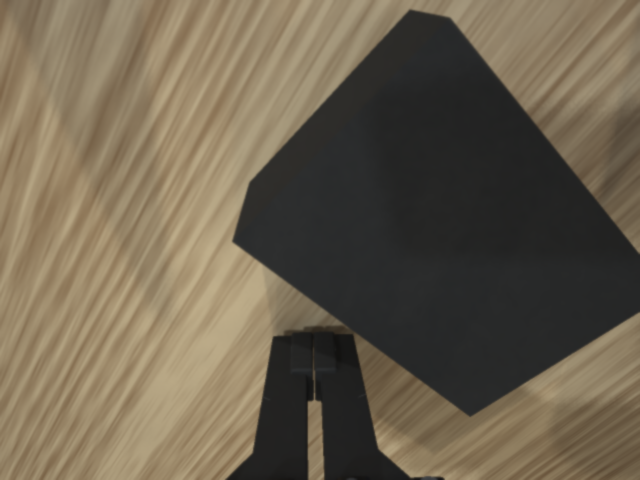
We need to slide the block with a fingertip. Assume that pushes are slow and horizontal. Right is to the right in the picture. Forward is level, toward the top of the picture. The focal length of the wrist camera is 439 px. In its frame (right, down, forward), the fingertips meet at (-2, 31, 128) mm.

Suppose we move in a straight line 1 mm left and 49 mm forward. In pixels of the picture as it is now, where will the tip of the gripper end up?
(308, 190)

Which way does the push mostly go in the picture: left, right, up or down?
up

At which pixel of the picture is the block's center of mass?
(442, 233)

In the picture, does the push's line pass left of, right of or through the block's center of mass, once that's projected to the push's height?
Left of it

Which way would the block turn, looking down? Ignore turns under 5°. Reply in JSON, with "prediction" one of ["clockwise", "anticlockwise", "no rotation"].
{"prediction": "clockwise"}
